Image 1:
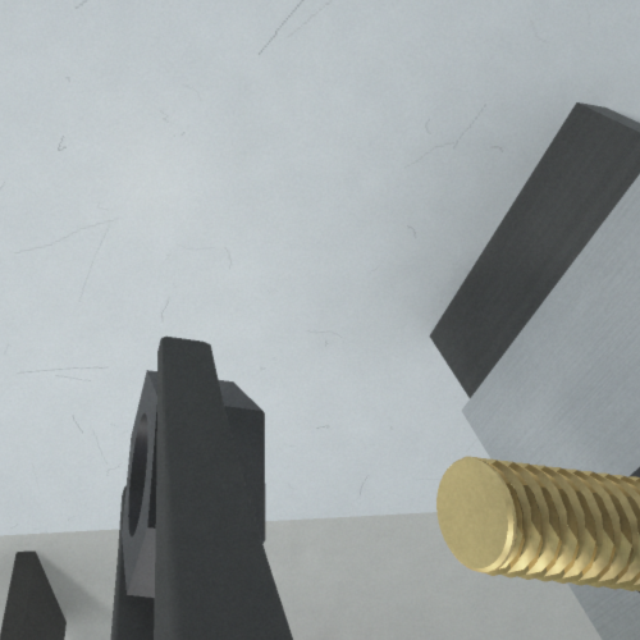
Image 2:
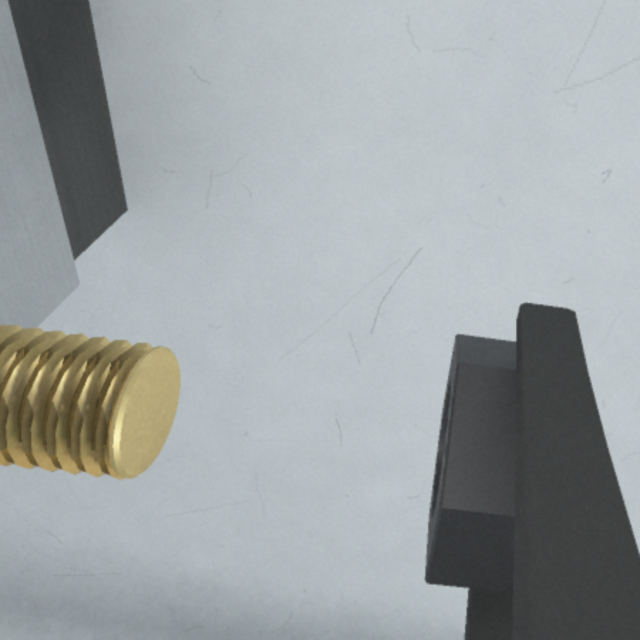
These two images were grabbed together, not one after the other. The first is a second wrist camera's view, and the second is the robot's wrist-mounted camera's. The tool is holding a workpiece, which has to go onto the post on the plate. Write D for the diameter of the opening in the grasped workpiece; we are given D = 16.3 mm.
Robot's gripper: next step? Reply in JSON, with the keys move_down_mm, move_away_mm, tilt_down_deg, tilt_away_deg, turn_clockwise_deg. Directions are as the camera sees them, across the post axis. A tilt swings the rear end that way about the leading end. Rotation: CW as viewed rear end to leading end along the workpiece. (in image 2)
{"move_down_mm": 0.0, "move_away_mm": 0.0, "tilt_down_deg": 0, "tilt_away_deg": 0, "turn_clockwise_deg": 0}
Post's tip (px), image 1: [469, 512]
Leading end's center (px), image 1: [234, 484]
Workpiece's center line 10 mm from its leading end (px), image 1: [163, 476]
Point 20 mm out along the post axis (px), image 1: [335, 496]
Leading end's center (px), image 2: [441, 447]
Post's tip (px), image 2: [153, 411]
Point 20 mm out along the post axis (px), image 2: [321, 432]
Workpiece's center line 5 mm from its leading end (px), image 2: [481, 452]
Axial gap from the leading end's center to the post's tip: 34.7 mm
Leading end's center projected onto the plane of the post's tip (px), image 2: [153, 411]
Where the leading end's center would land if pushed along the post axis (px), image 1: [469, 512]
